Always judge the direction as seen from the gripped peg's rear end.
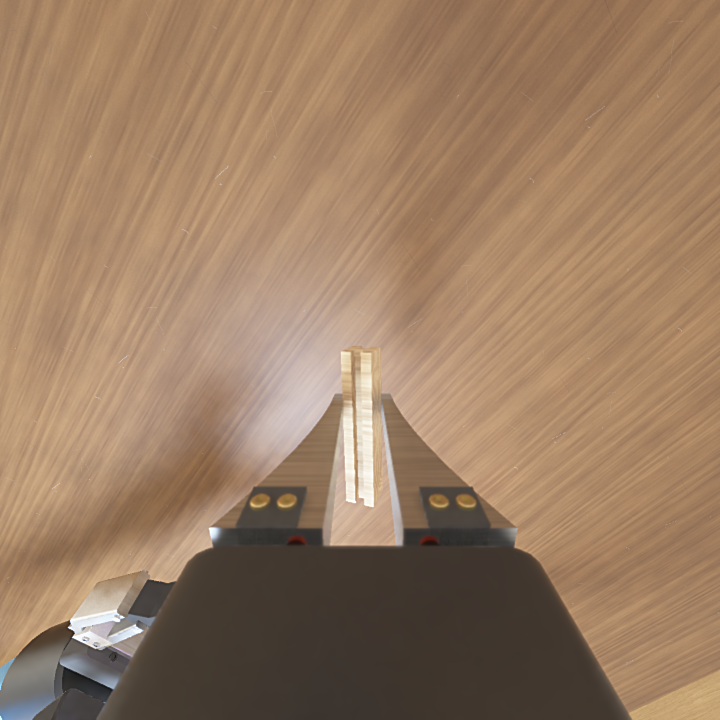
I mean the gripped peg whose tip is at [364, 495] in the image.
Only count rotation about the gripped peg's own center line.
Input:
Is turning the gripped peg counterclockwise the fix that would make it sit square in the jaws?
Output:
yes
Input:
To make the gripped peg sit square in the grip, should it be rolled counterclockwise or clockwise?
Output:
counterclockwise
